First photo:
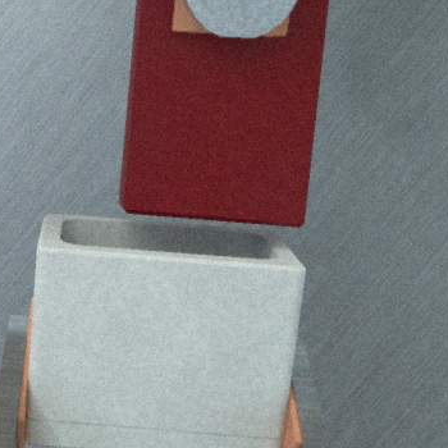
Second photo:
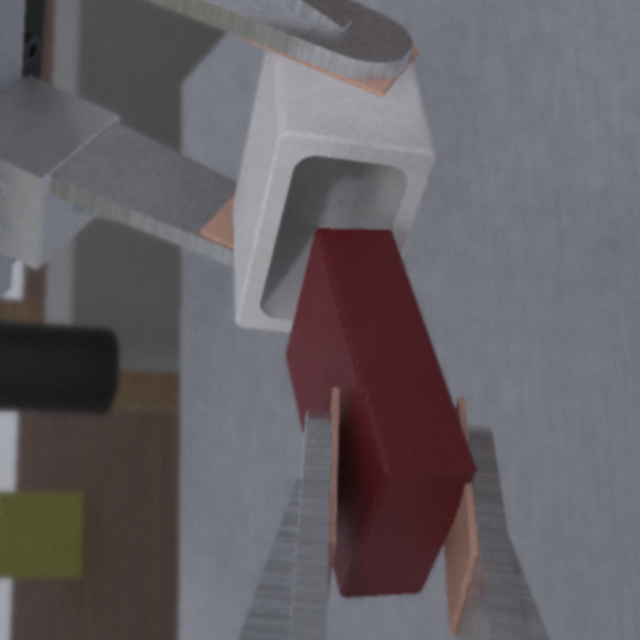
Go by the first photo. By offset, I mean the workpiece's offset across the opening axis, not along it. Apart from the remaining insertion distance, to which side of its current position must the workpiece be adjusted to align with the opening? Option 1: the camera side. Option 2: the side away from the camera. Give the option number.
1
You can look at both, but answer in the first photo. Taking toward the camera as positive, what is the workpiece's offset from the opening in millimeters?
-2.2 mm
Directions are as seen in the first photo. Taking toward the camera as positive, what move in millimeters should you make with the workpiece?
2.2 mm
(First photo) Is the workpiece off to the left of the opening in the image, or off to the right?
It's off to the right.
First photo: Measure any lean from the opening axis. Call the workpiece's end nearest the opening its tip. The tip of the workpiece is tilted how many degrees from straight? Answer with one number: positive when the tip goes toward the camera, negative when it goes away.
+7°
